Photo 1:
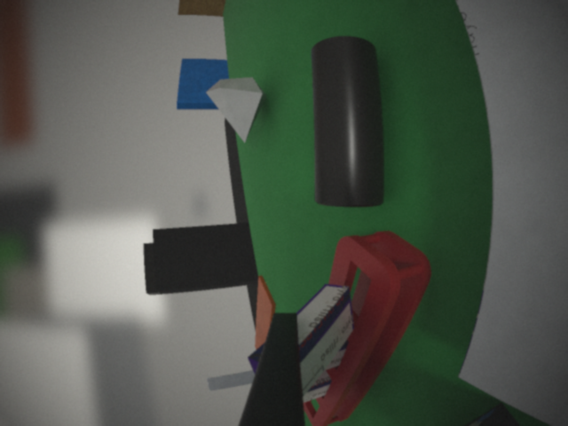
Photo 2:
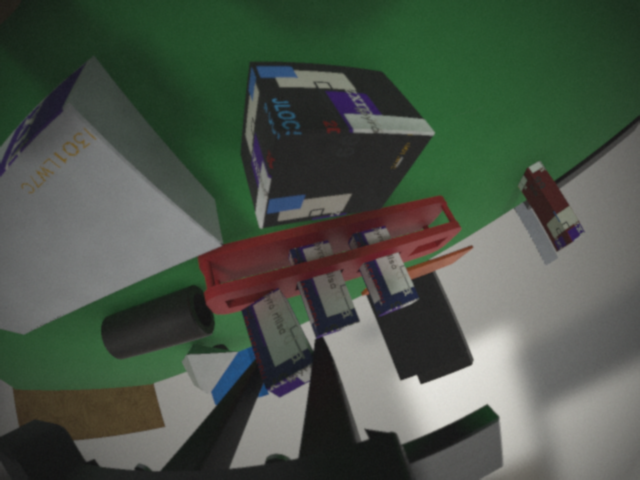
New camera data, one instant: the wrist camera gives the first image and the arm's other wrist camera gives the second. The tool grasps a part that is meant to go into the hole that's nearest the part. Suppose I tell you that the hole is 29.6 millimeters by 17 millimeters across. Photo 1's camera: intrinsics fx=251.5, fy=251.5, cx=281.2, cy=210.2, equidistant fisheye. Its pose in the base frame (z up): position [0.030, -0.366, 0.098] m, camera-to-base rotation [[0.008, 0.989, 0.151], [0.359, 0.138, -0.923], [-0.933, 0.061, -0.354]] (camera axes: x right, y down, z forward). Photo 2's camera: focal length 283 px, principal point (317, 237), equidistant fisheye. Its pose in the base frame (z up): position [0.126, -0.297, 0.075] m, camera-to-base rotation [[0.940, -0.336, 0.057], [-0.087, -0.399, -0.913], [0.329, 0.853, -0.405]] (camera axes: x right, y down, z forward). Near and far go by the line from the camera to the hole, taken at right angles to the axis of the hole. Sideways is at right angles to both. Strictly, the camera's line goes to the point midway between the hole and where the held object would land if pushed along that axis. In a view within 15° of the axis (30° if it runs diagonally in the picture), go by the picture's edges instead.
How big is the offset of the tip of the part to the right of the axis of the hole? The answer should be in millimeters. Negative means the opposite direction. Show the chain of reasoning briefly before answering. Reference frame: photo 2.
Tip at (264, 304), hole at (251, 298)
Gap along the axis ≈ 5.6 mm
Pushed straight in, it lands at (262, 296)
Its miss has a component of 11.1 px right
Scale that way ≈ 1.69 px/mm
Offset = 11.1 / 1.69 = 6.6 mm
So: 6.6
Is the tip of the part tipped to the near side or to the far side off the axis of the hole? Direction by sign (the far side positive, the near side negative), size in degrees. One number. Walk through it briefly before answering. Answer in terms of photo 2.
If it were straight, the part would be seen about 76° from end-on
It's seen about 44° from end-on
Its rear end leans 76 - 44 = 32° to the near side, so its tip points to the far side
So: 32
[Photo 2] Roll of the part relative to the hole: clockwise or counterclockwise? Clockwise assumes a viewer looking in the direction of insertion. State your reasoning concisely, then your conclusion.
Across its tip, its midline runs from (247, 315) to (282, 294)
Matched to the hole, that would run from (244, 310) to (284, 298)
So it's rolled about 20° counterclockwise
So: counterclockwise
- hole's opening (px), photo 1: (353, 294)
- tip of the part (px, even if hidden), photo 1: (340, 306)
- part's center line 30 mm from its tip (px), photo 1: (307, 345)
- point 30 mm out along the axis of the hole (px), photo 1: (297, 308)
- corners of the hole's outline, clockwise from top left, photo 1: (350, 259), (371, 279), (355, 326), (338, 305)
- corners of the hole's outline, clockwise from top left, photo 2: (224, 301), (275, 287), (275, 296), (229, 308)
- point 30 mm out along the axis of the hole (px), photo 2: (265, 348)
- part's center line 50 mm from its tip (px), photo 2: (292, 373)
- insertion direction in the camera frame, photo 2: [-0.33, -0.85, 0.40]
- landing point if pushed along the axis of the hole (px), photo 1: (350, 303)
